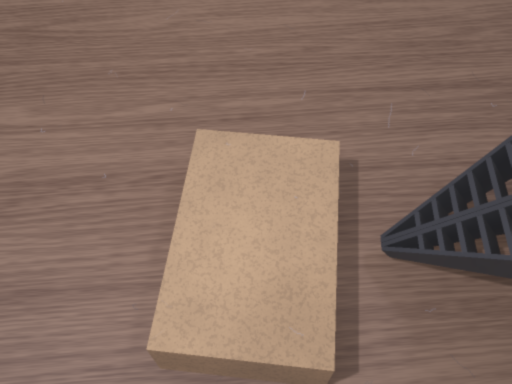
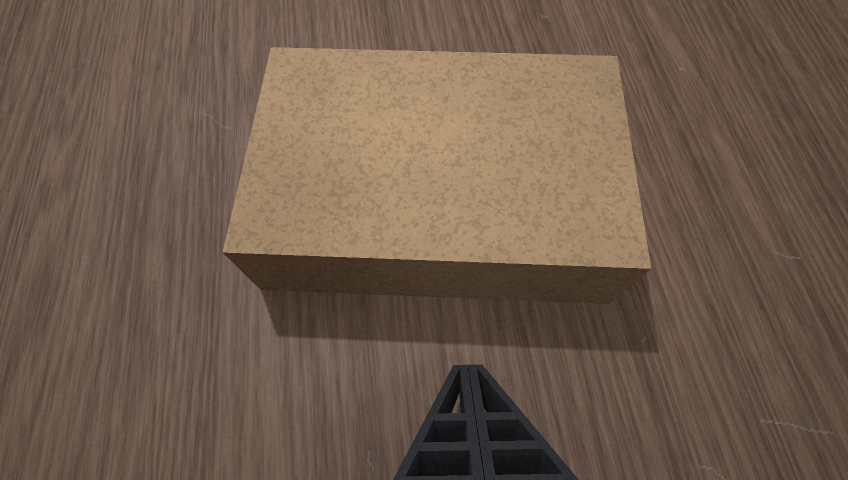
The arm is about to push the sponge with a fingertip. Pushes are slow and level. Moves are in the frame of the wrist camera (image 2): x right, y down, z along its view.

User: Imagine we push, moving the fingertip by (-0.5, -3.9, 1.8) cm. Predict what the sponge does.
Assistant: It slides along with almost no turn.

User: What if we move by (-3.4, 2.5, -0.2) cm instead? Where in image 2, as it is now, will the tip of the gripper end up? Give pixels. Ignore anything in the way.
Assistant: (332, 478)
